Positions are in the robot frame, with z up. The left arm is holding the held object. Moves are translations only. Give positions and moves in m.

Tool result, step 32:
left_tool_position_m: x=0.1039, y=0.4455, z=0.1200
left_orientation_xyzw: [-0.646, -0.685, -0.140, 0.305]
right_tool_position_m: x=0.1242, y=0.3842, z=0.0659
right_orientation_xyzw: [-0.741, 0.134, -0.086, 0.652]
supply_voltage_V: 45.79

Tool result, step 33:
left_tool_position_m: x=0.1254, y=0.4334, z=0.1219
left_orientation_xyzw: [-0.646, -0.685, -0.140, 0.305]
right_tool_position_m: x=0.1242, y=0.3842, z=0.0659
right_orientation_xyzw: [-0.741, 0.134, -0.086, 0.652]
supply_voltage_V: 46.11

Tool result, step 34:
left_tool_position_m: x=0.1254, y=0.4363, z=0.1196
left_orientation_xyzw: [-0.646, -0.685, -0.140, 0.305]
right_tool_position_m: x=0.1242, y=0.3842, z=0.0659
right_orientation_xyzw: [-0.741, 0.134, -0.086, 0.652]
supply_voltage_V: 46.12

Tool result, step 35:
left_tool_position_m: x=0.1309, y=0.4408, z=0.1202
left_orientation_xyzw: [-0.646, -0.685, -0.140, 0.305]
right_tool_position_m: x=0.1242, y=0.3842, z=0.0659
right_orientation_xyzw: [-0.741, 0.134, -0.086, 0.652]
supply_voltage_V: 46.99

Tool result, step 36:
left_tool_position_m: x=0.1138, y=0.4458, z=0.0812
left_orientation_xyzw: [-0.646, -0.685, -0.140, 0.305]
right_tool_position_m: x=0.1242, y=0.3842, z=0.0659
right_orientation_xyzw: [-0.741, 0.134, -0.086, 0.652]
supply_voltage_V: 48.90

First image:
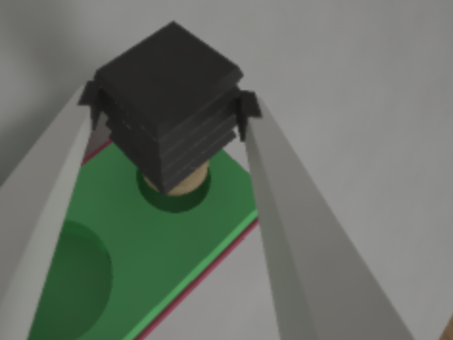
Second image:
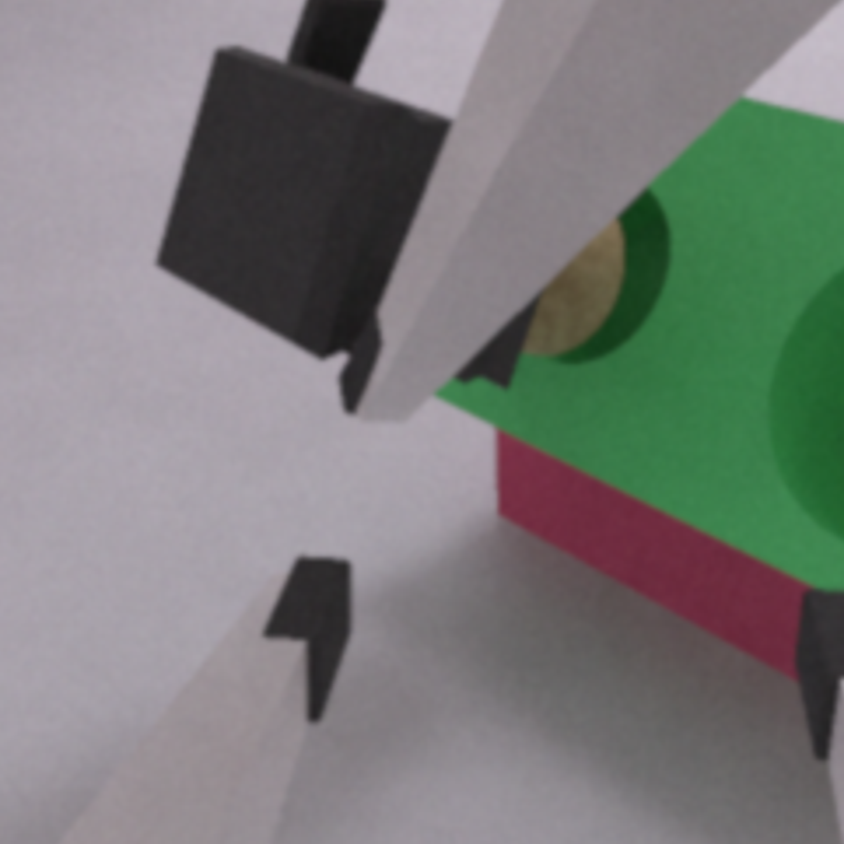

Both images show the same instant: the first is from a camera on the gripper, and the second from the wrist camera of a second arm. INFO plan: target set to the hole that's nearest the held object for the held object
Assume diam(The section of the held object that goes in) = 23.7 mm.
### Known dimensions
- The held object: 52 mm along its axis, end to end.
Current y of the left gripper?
0.4458
